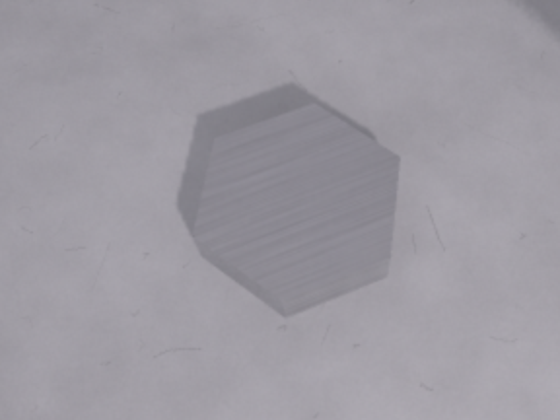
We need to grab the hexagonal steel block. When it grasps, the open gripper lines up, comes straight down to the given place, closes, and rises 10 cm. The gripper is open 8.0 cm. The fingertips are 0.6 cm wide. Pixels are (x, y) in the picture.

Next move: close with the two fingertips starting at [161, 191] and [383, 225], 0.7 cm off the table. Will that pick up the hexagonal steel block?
No
